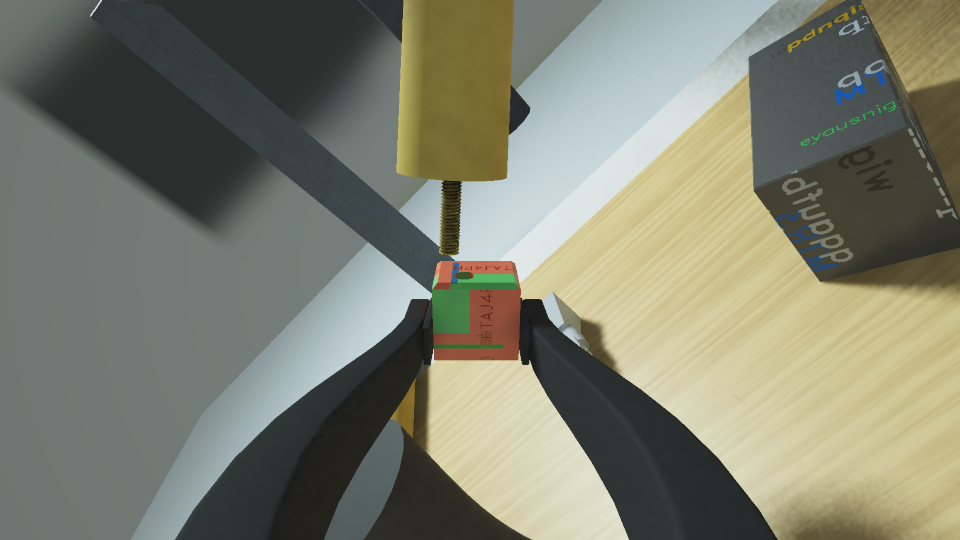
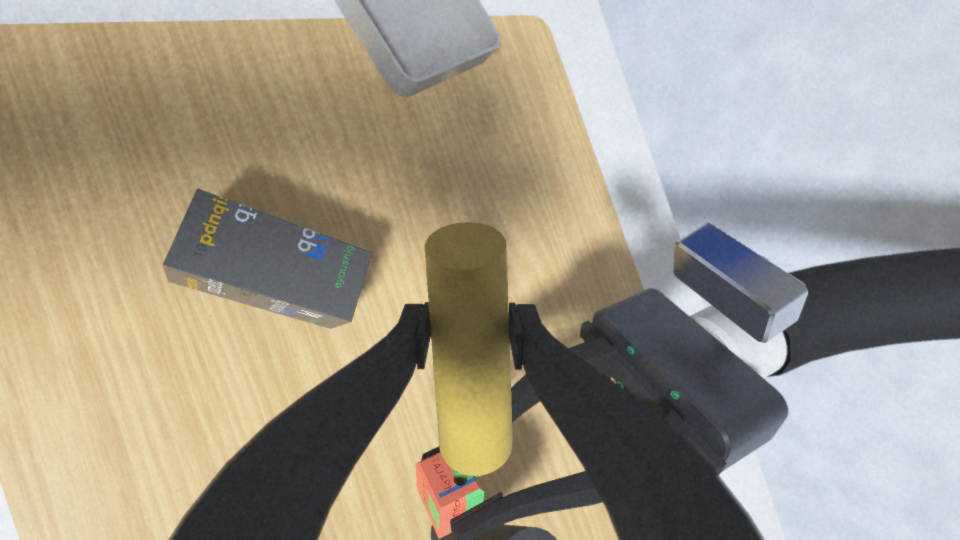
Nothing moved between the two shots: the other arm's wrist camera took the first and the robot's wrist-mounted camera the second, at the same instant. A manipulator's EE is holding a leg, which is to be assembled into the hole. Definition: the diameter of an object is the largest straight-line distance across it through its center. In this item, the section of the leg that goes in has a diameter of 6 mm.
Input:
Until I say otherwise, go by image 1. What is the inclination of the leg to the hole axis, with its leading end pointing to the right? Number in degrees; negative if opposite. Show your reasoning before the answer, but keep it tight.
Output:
Leading end at (448, 253)
50 mm back along its center line: (456, 69)
If it were straight, that would be at (445, 68)
The difference has a component of 11.1 px to the right
At about 3.86 px/mm, that's 11.1 / 3.86 = 2.9 mm
Its rear end leans asin(2.9 / 50) = 3° that way, so its leading end points to the left
So: -3
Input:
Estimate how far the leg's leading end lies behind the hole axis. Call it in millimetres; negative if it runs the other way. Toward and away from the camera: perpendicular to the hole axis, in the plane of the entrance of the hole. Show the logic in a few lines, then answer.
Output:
Image 1: leading end at (448, 253), hole at (464, 275)
Image 2: leading end at (477, 470), hole at (460, 478)
Let g be the gap along the axis, d the offset away from image 1's camera, and s the offset to the right in image 1
s ≈ -4.5 mm
In image 1 it looks 6.6 mm out along the axis: 0.93 g + 0.37 d + 0.01 s = 6.6
In image 2 it looks 7.3 mm across the axis (right is positive): -0.85 d - 0.53 s = 7.3
Solving: g = 9.4 mm, d = -5.8 mm
So: -5.8
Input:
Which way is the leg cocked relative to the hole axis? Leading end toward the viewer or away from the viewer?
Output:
Toward
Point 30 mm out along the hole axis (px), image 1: (463, 178)
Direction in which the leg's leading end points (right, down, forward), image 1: [-0.06, 0.96, 0.29]
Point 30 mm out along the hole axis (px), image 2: (462, 442)
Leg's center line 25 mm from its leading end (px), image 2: (475, 437)
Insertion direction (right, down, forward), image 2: [-0.05, 0.78, 0.62]
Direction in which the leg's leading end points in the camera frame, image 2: [0.03, 0.79, 0.61]
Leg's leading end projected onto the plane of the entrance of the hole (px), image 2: (476, 481)
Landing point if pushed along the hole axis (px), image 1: (449, 282)
